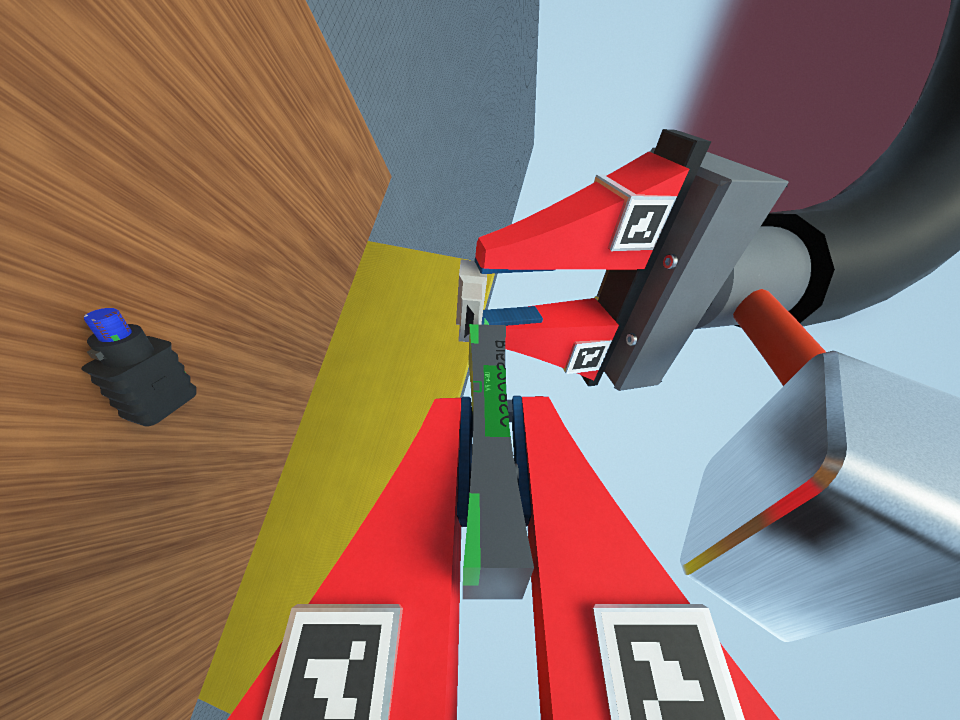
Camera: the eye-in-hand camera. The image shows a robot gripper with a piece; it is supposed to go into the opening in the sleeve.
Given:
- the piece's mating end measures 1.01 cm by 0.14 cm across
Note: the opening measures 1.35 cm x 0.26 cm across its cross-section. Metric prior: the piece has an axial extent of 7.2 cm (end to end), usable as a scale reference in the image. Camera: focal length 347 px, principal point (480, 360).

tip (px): (485, 328)
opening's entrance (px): (469, 322)
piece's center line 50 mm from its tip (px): (490, 465)
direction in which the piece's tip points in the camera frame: [-0.01, -0.64, 0.77]
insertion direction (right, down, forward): [0.01, -0.68, 0.74]
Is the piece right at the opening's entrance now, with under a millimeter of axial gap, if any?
yes
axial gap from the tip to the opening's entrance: 1 mm
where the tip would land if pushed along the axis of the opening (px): (485, 327)
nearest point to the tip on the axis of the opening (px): (469, 323)
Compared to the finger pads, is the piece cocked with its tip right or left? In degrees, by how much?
left, 1°
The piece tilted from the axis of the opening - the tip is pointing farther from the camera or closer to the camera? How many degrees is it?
farther, 3°
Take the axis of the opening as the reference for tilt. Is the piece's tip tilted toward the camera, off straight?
No.
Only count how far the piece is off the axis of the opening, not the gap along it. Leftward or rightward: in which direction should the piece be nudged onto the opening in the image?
Leftward
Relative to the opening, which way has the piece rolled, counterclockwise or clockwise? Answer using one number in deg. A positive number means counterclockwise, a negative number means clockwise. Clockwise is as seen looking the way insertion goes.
+3
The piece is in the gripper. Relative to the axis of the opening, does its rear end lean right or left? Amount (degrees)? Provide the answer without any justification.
right, 1°
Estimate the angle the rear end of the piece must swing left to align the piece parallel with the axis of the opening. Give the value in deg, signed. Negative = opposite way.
+1
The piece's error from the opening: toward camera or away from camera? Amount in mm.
Away from camera, 2 mm.
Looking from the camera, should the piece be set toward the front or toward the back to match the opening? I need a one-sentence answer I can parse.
It should be set toward the front.
